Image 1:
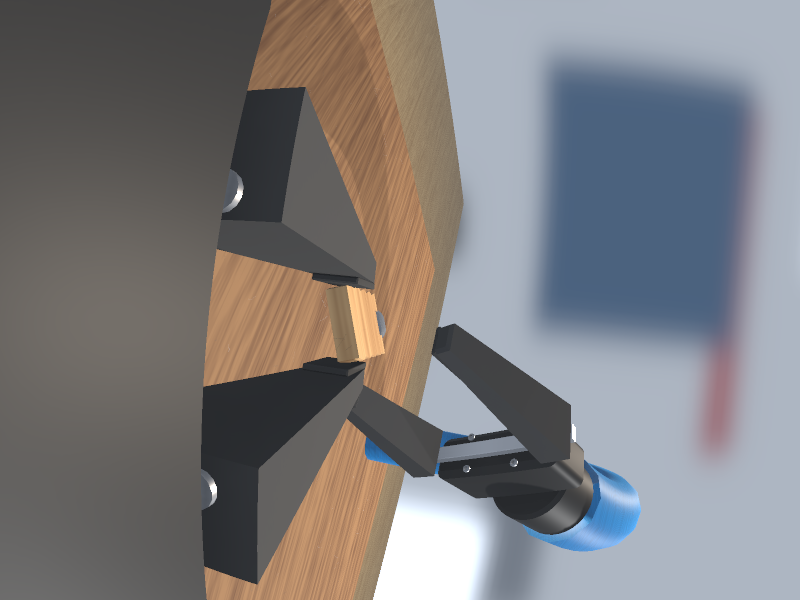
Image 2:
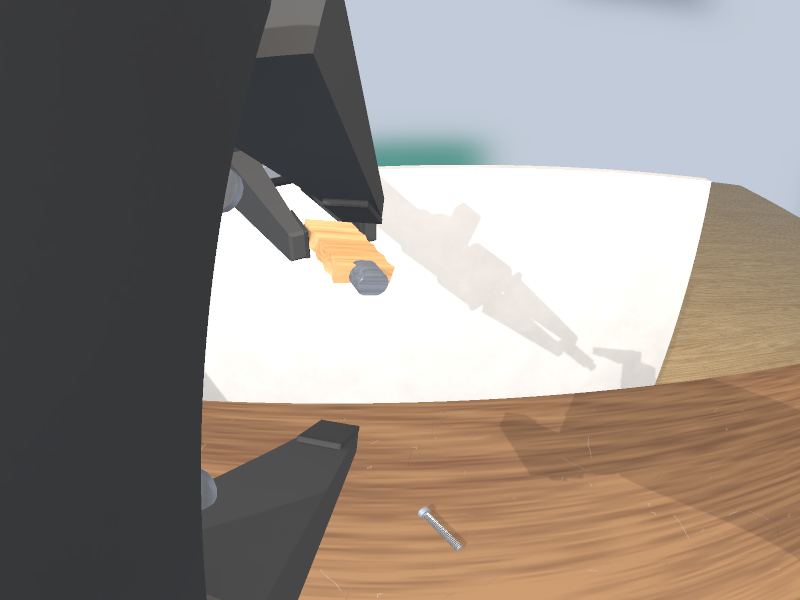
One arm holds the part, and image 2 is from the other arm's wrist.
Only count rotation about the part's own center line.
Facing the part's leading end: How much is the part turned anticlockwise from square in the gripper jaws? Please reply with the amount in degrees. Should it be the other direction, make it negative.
-17

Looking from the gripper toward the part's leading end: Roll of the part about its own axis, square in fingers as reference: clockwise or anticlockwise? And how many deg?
Anticlockwise, 17°

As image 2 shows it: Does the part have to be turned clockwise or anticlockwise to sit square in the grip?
Anticlockwise

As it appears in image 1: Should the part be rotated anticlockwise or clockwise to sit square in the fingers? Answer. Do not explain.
Clockwise
